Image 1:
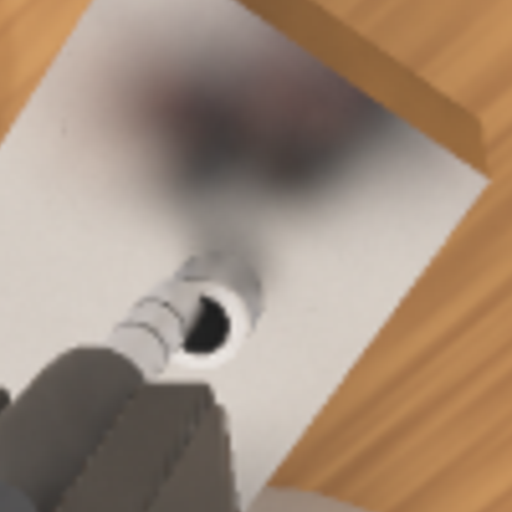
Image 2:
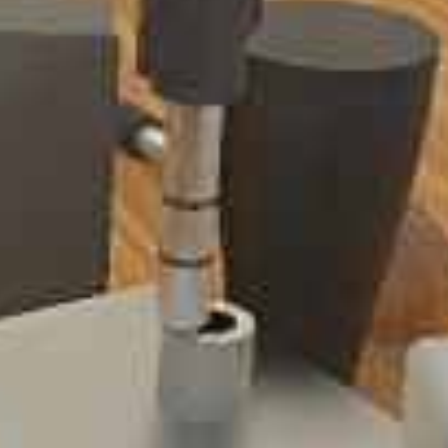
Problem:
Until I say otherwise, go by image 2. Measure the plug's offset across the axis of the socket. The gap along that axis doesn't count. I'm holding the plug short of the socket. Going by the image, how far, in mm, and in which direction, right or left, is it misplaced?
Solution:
3.1 mm, left
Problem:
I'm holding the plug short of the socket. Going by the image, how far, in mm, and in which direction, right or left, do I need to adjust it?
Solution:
3.1 mm, right
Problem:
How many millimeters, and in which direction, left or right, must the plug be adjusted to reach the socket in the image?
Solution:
3.1 mm, right
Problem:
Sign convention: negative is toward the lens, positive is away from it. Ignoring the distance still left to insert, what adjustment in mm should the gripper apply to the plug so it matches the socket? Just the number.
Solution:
1.6
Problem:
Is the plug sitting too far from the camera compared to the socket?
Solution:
No
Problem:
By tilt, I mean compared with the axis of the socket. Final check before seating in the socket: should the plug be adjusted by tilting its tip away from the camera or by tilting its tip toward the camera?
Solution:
It should be adjusted by tilting its tip 2° toward the camera.
